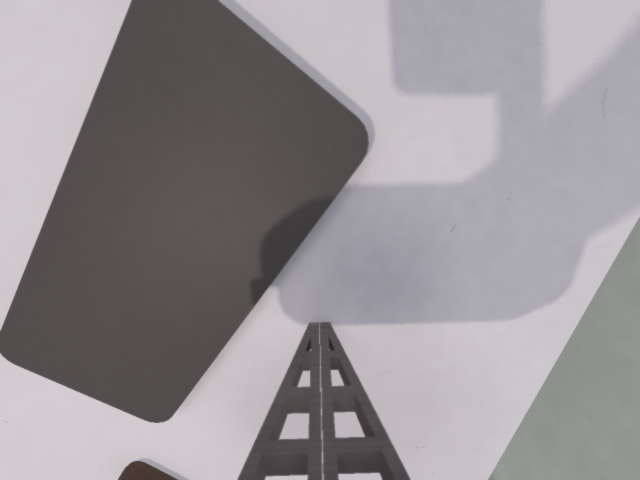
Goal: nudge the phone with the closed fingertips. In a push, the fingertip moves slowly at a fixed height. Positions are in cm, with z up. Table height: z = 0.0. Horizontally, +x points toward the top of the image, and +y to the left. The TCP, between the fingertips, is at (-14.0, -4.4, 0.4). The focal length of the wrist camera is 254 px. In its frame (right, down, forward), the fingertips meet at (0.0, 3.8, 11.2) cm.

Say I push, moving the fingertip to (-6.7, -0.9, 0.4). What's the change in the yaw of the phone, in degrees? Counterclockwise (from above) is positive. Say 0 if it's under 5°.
29

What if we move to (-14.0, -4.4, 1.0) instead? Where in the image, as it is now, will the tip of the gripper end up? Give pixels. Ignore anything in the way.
(319, 335)
